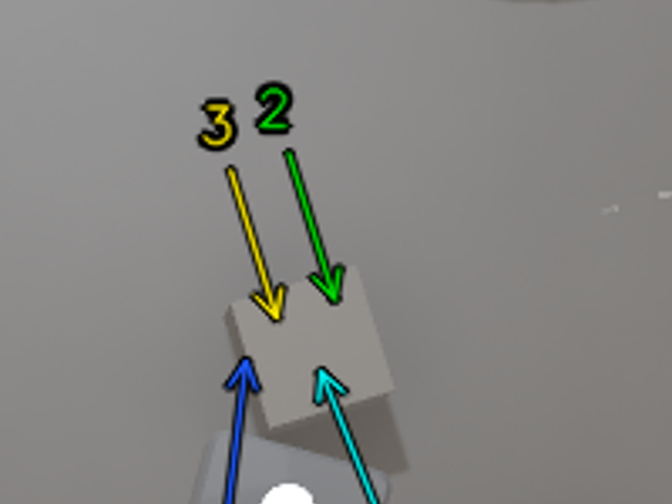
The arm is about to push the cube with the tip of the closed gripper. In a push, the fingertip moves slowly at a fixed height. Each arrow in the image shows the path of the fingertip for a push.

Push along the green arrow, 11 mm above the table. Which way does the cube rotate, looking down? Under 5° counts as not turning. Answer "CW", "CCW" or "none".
CW
